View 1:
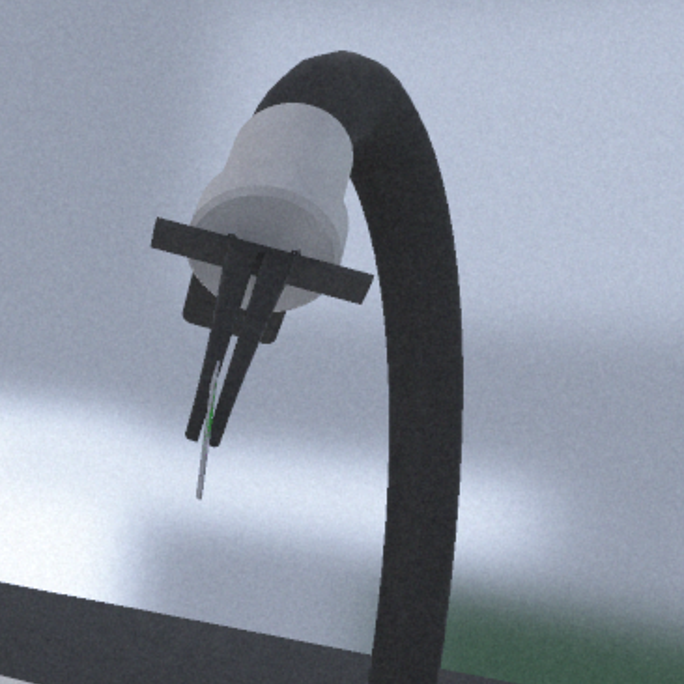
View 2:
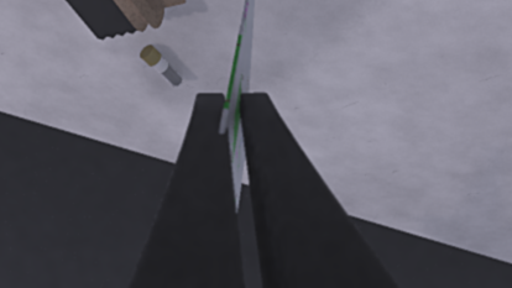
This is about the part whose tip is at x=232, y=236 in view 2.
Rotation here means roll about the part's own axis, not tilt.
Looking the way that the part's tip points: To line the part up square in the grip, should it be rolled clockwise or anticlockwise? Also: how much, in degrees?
10° anticlockwise
